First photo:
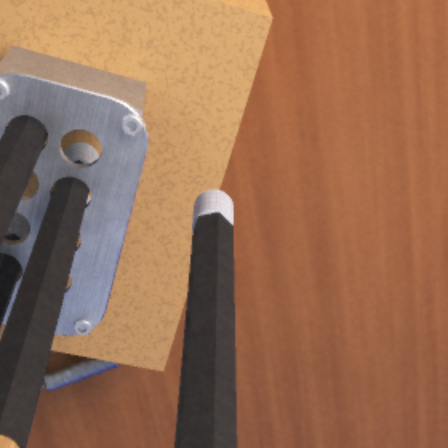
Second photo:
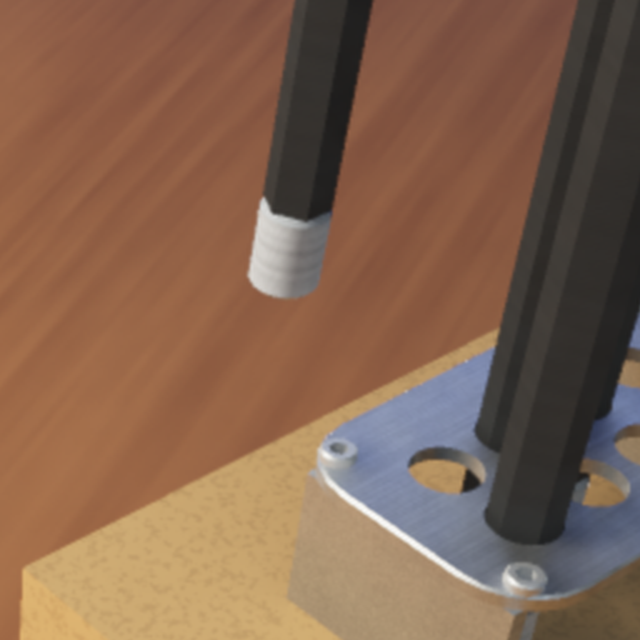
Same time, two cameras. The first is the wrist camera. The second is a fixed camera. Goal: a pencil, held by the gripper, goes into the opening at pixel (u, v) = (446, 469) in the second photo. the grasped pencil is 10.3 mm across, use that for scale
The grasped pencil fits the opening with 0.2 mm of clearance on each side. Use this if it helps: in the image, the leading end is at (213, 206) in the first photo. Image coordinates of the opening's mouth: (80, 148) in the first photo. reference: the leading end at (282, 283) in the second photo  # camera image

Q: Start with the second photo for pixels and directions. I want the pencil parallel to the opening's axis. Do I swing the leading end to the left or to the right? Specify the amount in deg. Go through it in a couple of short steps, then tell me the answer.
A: Leading end at (282, 283)
30 mm back along its center line: (314, 105)
If it were straight, that would be at (309, 100)
The difference has a component of 6.5 px to the right
At about 7.31 px/mm, that's 6.5 / 7.31 = 0.9 mm
Its back end leans asin(0.9 / 30) = 2° that way, so its leading end points to the left
So: 2° right
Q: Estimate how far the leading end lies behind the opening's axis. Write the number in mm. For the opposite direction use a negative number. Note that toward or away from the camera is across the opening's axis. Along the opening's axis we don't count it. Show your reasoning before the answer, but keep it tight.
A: The second photo: leading end at (282, 283), opening at (446, 469)
The first photo: leading end at (213, 206), opening at (80, 148)
Let g be the gap along the axis, d the offset away from the second photo's camera, and s the offset to the right in the second photo
s ≈ -27.7 mm
In the second photo it looks 22.5 mm out along the axis: 0.8 g + 0.6 d + 0.04 s = 22.5
In the first photo it looks 36.2 mm across the axis (right is positive): 0.68 d - 0.74 s = 36.2
Solving: g = 12.2 mm, d = 23.1 mm
So: +23.1
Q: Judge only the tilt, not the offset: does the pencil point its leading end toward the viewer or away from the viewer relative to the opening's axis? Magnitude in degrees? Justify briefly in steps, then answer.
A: If it were straight, the pencil would be seen about 58° from end-on
It's seen about 55° from end-on
Its back end leans 58 - 55 = 3° toward the viewer, so its leading end points away from the viewer
So: 3° away
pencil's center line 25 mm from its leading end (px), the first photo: (212, 250)
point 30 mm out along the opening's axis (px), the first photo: (65, 197)
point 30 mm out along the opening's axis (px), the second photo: (488, 290)
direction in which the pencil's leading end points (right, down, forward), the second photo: [0.00, 0.72, 0.69]
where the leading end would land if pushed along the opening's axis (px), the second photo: (273, 349)
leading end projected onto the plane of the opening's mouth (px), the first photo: (212, 187)
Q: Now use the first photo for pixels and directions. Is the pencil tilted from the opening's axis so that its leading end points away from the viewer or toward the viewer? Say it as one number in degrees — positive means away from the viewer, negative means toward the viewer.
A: +1
